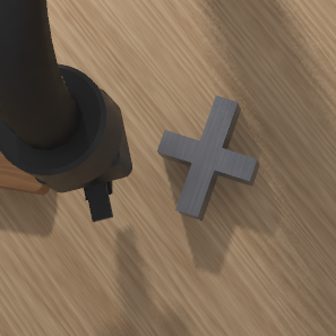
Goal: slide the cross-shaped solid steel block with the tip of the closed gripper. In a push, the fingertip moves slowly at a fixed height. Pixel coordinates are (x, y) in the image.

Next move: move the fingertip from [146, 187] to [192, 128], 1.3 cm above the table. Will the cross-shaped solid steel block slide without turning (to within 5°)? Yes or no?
No
